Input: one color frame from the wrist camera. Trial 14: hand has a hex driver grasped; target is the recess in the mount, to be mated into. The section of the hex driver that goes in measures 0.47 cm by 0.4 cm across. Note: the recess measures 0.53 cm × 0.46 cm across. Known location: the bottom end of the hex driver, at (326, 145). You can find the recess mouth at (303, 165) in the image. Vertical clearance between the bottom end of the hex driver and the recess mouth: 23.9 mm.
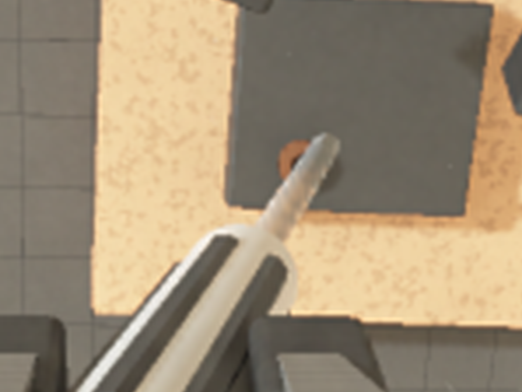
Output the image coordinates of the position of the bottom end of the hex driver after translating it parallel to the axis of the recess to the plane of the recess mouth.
(303, 123)
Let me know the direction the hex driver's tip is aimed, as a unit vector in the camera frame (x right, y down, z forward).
[0.24, -0.37, 0.90]
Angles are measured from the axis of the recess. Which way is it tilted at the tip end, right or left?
right
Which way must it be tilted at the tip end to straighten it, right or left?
left
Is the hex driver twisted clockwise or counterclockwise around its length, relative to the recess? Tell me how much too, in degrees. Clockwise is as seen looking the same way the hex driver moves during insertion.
Can't tell exactly from this view: probably between 24.0° clockwise and 11.0° counterclockwise. A closer look or another angle would help.
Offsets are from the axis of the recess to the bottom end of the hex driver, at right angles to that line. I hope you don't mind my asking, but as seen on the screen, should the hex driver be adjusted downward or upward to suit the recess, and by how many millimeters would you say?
Downward, 8.1 mm
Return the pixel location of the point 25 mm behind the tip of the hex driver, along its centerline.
(307, 174)
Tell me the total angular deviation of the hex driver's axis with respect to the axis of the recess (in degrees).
16.9
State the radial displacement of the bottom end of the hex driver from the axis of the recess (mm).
8.1
